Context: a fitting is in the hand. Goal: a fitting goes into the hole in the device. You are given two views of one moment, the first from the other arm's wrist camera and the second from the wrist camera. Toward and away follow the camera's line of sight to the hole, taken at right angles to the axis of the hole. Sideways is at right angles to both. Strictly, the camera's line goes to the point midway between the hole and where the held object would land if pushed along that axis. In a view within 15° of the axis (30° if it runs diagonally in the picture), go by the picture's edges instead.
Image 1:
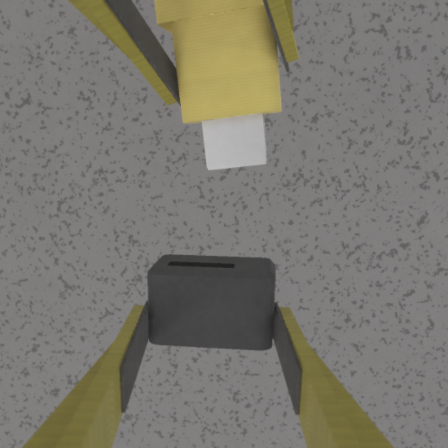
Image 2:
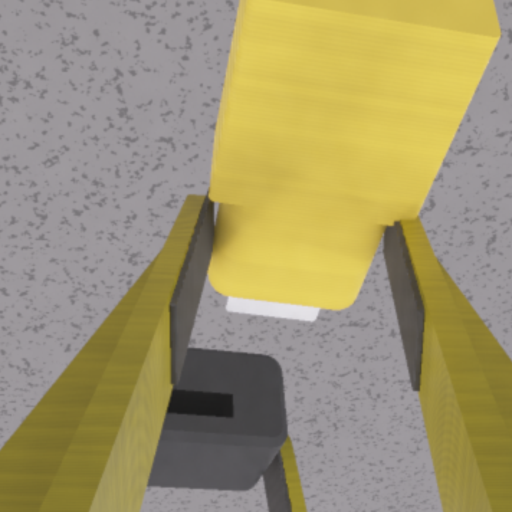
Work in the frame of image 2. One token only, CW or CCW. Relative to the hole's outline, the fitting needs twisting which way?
CCW
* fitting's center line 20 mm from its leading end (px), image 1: x=228, y=75
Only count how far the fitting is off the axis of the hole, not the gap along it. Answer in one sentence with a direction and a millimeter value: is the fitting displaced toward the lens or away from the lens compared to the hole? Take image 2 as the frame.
It is displaced 7 mm away from the lens.
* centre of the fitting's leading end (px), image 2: x=270, y=309
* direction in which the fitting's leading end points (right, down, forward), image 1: [0.11, 0.95, 0.28]
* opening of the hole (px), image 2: x=187, y=402
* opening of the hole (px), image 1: x=201, y=264
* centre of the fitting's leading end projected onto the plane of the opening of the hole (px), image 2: x=231, y=382
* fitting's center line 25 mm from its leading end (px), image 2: x=302, y=207
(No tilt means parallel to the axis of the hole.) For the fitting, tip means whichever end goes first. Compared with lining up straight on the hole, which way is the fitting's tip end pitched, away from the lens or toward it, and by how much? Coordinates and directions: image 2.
Away from the lens, 4°
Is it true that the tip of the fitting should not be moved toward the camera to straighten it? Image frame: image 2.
No
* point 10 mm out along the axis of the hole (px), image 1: x=201, y=223
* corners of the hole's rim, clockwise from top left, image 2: x=139, y=386, x=232, y=393, x=233, y=418, x=139, y=411
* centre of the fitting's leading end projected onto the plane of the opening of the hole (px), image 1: x=234, y=261
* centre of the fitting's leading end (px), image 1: x=237, y=166
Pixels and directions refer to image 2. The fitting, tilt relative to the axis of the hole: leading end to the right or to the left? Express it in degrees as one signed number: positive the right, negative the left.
6
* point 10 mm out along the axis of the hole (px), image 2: x=201, y=372
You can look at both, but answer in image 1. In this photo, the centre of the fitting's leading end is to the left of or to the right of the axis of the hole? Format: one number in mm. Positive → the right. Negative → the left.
8
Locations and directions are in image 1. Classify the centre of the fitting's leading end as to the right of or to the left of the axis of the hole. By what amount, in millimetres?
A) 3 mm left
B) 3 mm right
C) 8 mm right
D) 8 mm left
C
